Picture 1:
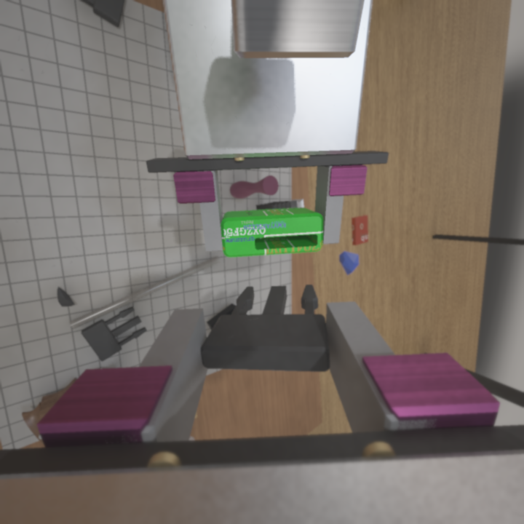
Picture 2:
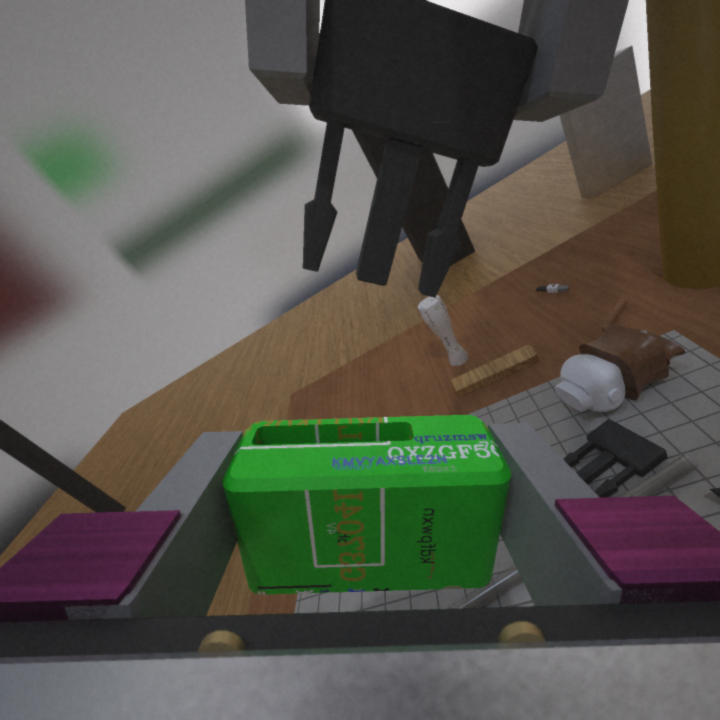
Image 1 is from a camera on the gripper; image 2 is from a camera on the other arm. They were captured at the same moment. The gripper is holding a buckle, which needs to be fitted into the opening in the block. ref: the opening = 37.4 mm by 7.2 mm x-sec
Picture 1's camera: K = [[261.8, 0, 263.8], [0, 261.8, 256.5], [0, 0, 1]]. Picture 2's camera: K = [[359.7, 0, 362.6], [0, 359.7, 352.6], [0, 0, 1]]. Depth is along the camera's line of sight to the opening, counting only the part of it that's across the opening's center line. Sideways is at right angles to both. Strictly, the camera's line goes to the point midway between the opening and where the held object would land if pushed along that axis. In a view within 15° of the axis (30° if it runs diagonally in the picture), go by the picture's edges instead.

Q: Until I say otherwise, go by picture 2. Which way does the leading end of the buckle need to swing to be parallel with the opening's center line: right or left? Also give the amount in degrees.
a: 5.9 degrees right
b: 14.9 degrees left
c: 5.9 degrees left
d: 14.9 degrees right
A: d
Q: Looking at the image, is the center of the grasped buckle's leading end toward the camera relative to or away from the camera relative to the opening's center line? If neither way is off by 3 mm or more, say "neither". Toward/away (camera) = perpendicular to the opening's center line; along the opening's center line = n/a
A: Away
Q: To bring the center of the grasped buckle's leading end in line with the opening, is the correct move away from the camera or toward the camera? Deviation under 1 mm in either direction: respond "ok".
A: Toward
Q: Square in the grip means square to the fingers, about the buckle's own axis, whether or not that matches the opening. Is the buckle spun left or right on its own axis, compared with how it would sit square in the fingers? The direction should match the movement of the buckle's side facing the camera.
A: Right
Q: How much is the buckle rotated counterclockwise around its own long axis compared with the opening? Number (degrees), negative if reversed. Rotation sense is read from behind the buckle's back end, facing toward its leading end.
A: +3.3
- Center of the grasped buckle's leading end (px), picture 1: (279, 291)
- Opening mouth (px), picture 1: (286, 242)
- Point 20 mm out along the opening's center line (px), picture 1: (293, 250)
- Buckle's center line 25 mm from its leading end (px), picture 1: (272, 317)
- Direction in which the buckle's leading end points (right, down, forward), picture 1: [0.16, -0.29, 0.94]
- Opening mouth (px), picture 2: (333, 433)
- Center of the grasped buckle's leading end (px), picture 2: (370, 280)
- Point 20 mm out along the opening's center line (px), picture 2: (327, 356)
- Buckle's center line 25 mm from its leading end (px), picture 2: (398, 167)
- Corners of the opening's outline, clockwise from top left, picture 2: (258, 426), (410, 421), (414, 440), (250, 445)
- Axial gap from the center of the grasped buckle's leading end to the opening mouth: 32.1 mm
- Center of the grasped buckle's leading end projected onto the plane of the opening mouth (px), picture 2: (372, 395)
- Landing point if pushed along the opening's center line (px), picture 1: (270, 269)
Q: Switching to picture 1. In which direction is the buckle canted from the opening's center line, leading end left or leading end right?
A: Right
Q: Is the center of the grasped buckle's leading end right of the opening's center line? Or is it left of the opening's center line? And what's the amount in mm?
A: 16.0 mm left
